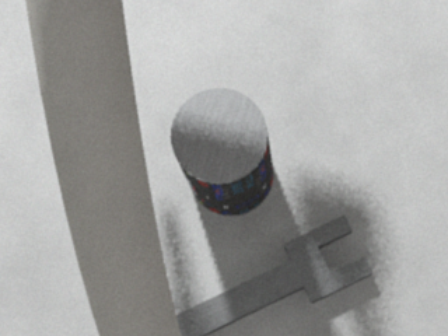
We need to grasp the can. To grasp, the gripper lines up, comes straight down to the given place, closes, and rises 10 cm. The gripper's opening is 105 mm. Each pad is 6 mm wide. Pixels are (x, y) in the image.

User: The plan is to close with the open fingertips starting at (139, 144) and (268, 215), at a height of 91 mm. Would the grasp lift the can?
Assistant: No.
